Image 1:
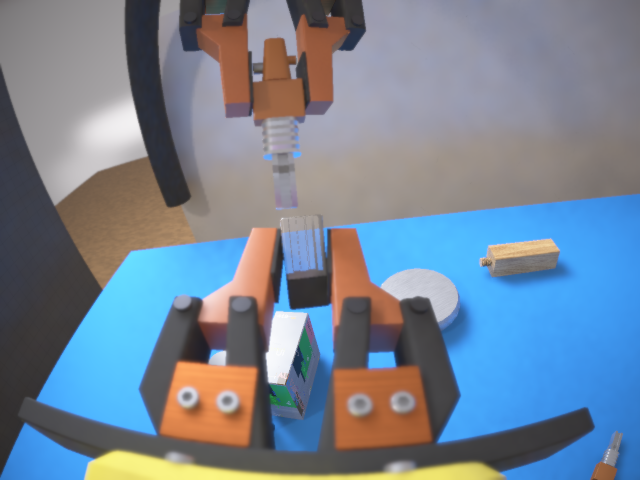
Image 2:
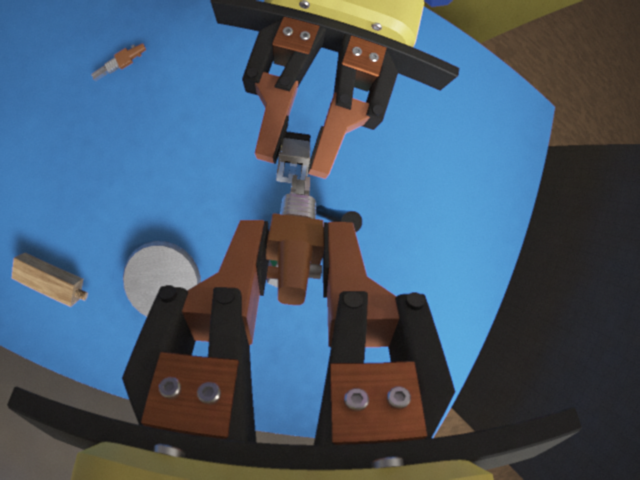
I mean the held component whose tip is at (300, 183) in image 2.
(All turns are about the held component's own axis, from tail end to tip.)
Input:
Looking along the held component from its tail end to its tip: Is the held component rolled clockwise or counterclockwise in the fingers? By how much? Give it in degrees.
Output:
clockwise, 7 degrees
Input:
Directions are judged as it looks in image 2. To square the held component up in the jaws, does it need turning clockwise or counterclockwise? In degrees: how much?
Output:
counterclockwise, 7 degrees
